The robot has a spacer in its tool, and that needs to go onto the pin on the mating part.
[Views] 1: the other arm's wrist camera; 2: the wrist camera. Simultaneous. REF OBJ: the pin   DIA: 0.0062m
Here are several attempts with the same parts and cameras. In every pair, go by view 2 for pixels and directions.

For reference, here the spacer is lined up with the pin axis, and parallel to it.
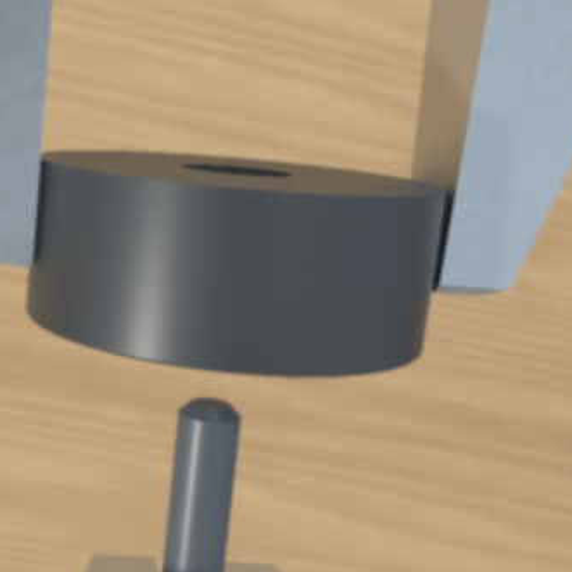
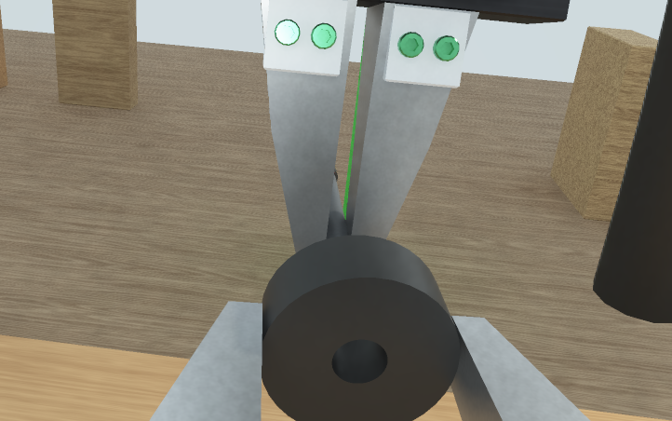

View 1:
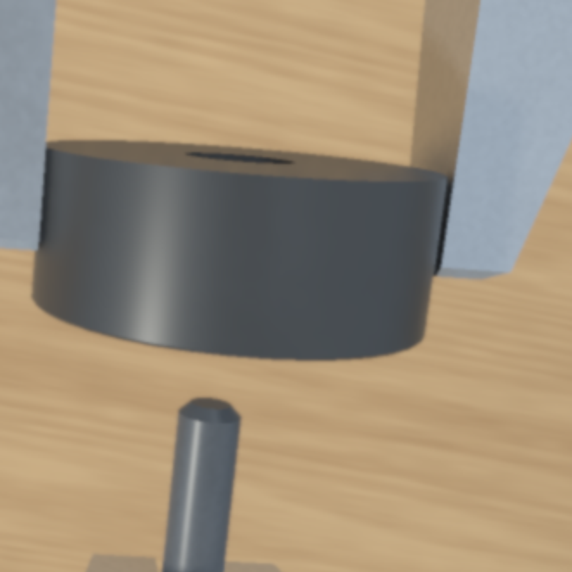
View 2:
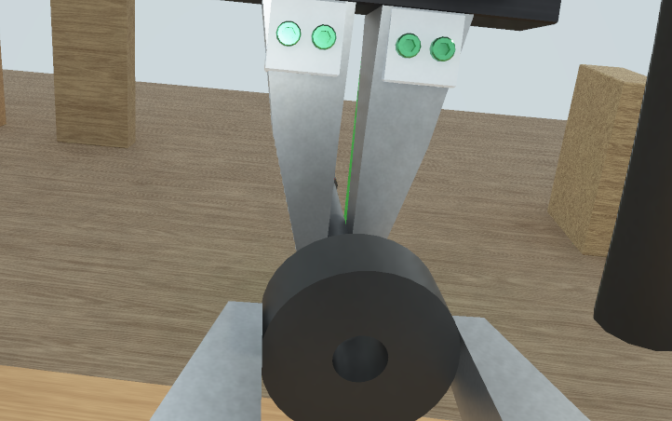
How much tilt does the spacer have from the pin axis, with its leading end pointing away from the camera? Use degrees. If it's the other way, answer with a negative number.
-0.1
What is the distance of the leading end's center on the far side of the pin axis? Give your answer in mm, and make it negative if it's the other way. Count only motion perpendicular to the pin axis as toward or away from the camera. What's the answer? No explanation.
+1.1
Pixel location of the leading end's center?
(350, 313)
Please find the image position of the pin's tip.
(348, 285)
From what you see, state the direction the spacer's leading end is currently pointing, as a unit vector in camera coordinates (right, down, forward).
[-0.03, -0.36, 0.93]
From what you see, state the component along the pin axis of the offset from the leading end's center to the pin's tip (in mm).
8.8 mm

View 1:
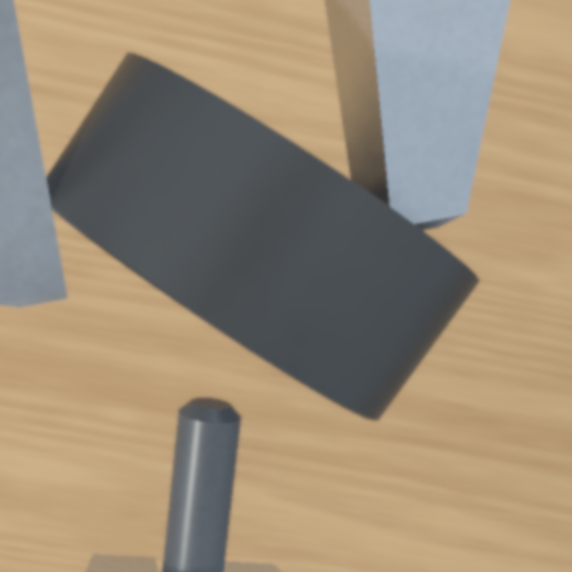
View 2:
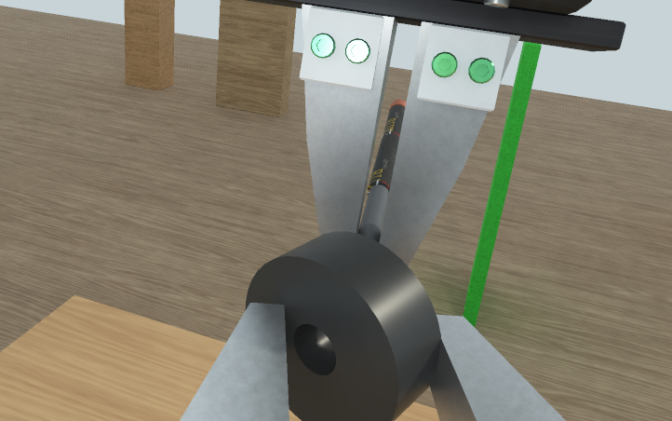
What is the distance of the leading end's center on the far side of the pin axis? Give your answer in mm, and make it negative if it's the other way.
-3.5
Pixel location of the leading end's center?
(360, 317)
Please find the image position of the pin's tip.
(353, 299)
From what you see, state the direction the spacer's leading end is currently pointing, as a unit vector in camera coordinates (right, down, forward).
[0.67, -0.25, 0.70]
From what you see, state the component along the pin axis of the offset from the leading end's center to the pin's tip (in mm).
10.5 mm
